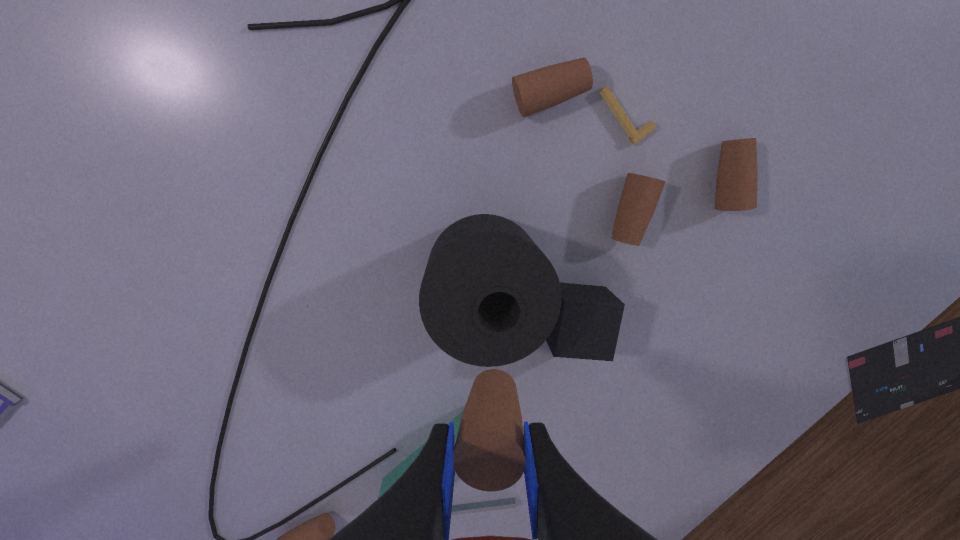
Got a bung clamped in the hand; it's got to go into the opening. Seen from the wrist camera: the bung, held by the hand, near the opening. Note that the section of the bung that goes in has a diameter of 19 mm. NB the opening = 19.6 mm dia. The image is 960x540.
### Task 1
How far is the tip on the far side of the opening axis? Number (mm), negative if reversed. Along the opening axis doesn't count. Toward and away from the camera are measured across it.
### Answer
9.2
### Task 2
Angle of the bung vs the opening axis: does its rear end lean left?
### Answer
yes
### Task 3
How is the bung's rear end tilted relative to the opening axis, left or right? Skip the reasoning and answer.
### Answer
left
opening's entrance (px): (499, 312)
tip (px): (494, 388)
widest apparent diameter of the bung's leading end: 44 px
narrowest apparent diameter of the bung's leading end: 38 px
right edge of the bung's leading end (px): (516, 385)
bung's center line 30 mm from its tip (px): (489, 445)
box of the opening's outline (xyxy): [478, 292, 520, 331]
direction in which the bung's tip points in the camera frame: [0.08, -0.28, 0.96]
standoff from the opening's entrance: 47.8 mm
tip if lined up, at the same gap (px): (511, 361)
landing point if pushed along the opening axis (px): (486, 333)
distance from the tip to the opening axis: 12.0 mm
